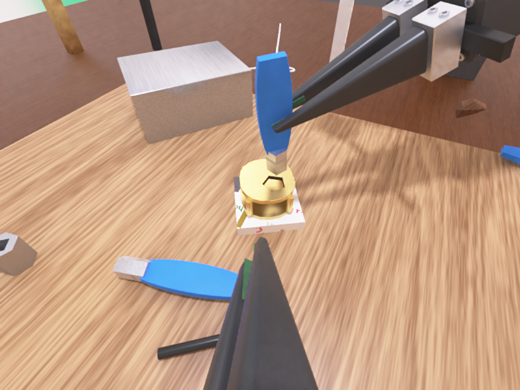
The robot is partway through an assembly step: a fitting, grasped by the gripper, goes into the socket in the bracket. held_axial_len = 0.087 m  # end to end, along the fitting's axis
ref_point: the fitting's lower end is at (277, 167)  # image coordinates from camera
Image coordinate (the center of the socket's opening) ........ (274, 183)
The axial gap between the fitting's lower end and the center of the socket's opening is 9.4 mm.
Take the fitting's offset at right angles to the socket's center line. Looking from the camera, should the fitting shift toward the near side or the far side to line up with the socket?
Near side
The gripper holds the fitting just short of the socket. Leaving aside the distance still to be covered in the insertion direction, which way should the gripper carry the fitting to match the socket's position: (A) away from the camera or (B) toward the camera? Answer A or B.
B
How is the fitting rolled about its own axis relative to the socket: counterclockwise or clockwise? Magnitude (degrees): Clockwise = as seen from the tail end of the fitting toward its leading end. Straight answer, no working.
Counterclockwise, 5.7°
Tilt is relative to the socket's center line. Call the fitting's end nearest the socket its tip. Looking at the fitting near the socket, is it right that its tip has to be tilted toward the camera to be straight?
Yes
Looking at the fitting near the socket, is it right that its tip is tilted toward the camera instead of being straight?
No
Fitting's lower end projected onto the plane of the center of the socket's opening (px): (276, 176)
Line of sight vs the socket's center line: 45.4°
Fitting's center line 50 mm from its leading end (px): (274, 115)
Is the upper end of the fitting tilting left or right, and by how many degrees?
Left, 3.6 degrees
